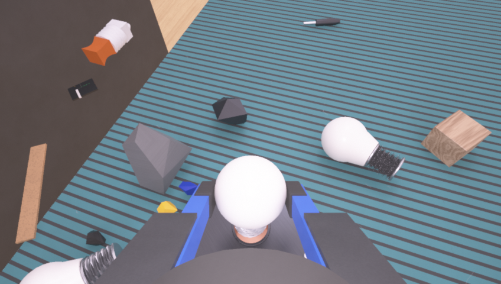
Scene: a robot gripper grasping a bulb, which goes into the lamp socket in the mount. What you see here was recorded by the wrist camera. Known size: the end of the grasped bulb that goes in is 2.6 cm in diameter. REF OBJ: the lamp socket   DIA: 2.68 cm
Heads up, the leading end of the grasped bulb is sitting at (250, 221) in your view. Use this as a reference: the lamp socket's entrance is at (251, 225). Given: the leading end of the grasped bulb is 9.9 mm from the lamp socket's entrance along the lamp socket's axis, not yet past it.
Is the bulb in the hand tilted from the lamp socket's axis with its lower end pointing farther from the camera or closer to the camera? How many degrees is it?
0°
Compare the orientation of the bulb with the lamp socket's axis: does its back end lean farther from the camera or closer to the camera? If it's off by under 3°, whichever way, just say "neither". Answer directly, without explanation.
neither
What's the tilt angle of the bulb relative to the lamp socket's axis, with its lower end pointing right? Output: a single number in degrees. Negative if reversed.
-3
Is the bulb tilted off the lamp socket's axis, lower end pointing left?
Yes
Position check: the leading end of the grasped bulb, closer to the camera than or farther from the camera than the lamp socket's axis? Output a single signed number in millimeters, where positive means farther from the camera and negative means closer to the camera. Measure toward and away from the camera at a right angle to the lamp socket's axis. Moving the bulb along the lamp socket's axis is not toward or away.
0.4
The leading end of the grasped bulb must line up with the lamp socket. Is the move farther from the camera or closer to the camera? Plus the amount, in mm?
0.4 mm closer
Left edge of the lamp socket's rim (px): (234, 228)
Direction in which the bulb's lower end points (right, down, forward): [0.00, 0.56, 0.83]
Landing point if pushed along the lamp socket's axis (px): (251, 225)
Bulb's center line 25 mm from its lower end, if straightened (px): (248, 209)
